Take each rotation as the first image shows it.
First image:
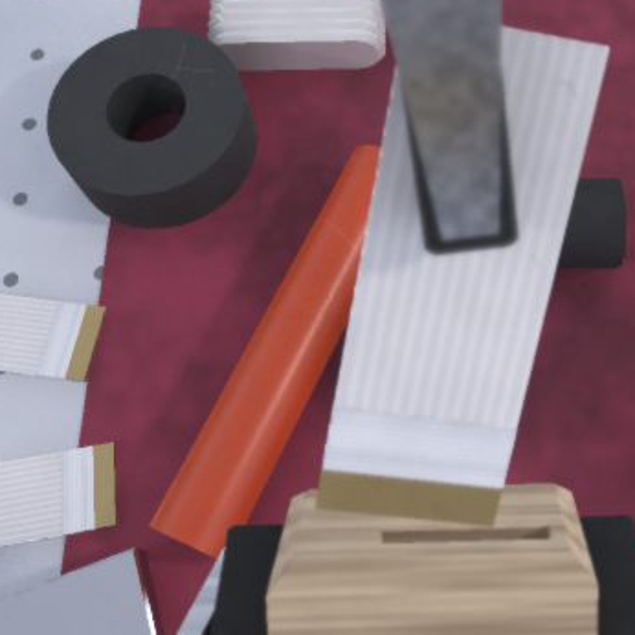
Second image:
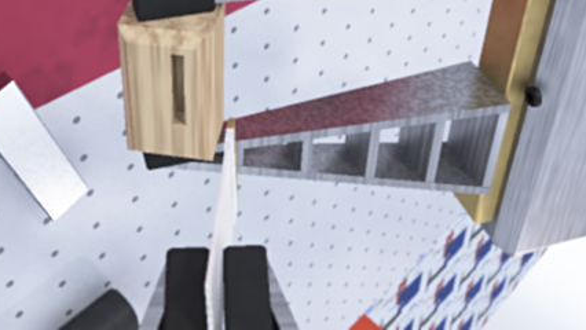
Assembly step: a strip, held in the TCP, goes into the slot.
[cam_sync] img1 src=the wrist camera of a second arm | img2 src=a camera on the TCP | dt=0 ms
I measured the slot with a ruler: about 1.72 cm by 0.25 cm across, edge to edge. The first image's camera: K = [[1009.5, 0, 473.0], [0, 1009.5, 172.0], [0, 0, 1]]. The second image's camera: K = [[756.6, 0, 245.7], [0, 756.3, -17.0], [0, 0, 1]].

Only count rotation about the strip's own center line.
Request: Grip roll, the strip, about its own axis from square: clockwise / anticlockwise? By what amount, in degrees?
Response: 2° anticlockwise
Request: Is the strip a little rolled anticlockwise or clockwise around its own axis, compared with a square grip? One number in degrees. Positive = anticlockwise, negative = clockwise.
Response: 2
